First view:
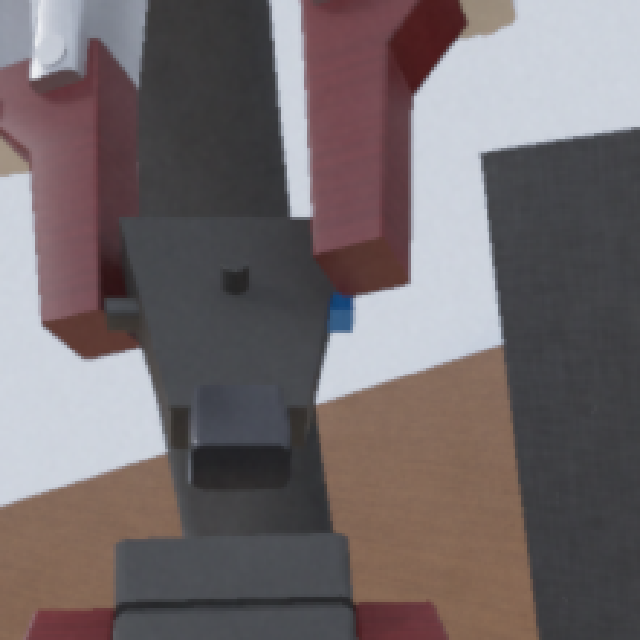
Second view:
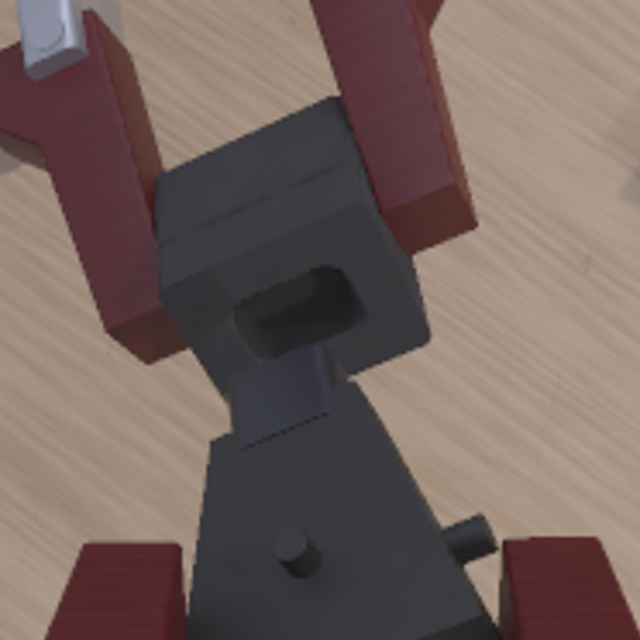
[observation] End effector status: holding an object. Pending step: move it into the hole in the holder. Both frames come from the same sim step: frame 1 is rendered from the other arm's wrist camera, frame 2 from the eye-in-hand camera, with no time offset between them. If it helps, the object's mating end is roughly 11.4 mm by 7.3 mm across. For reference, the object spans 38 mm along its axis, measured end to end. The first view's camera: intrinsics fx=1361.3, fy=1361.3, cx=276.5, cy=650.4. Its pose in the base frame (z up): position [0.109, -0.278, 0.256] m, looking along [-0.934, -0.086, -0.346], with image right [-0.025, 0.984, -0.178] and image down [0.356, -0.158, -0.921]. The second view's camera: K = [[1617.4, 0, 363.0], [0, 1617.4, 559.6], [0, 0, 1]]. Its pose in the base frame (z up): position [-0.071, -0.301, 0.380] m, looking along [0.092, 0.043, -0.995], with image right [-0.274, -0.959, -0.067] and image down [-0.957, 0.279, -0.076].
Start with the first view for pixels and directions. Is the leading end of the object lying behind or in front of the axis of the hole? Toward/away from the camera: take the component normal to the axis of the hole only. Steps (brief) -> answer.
The first view: tip at [239, 467], hole at [232, 586]
The second view: tip at [286, 380], hole at [298, 317]
Let g be the gap along the axis, d the offset away from the first view's camera, and s the offset to the right in the first view
s ≈ 1.3 mm
In the first view it looks 13.0 mm out along the axis: 0.86 g - 0.52 d = 13.0
In the second view it looks 6.0 mm out along the axis: 0.58 g + 0.78 d + 0.24 s = 6.0
Solving: g = 13.5 mm, d = -2.7 mm
Final answer: In front
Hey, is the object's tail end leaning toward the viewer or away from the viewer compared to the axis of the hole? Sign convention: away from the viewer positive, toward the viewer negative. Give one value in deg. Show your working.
Tip at [239, 467]
30 mm back along its center line: [234, 296]
If it were straight, that would be at [231, 264]
The difference has a component of 29.6 px away from the viewer
At about 5.86 px/mm, that's 29.6 / 5.86 = 5.1 mm
Its tail end leans asin(5.1 / 30) = 10° that way, so its tip points toward the viewer
Final answer: 10
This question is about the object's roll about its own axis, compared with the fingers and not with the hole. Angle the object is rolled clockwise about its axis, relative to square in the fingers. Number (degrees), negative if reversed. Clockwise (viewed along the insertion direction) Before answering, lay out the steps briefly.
Across its tip, its midline runs from [190, 468] to [289, 467]
Square in the fingers, that would run from [194, 481] to [285, 453]
So it's rolled about 23° anticlockwise
Final answer: -23
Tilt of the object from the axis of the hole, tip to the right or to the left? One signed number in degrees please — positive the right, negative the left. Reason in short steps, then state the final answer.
Tip at [239, 467]
30 mm back along its center line: [234, 296]
If it were straight, that would be at [231, 264]
The difference has a component of 1.5 px to the right
At about 8.2 px/mm, that's 1.5 / 8.2 = 0.2 mm
Its tail end leans asin(0.2 / 30) = 0° that way
Final answer: 0
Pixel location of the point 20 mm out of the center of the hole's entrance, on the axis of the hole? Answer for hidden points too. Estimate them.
[227, 436]
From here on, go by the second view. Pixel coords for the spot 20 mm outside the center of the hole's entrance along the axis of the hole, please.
[315, 437]
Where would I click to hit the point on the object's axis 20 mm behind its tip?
[317, 538]
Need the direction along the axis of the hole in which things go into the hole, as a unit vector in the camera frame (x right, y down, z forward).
[-0.11, -0.69, 0.72]
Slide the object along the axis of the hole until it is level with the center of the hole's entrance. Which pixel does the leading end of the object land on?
[276, 302]
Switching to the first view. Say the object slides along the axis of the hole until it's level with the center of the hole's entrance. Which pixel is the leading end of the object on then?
[244, 572]
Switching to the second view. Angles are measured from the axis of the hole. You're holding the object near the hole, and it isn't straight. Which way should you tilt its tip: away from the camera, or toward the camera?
away
